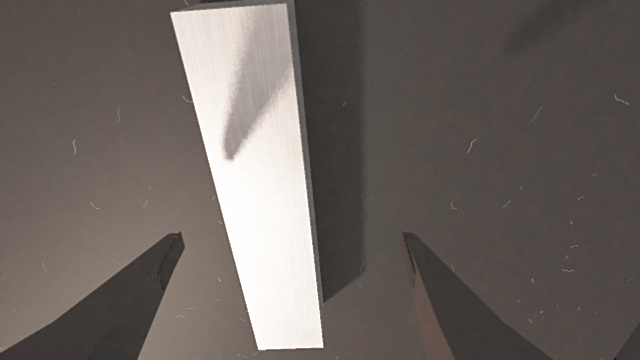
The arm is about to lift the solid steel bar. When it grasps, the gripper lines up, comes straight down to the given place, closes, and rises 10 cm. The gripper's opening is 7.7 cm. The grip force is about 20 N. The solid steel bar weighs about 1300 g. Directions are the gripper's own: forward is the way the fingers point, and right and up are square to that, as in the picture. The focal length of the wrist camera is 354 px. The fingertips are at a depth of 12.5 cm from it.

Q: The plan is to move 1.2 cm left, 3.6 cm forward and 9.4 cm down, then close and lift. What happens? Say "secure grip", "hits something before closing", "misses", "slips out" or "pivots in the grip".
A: pivots in the grip
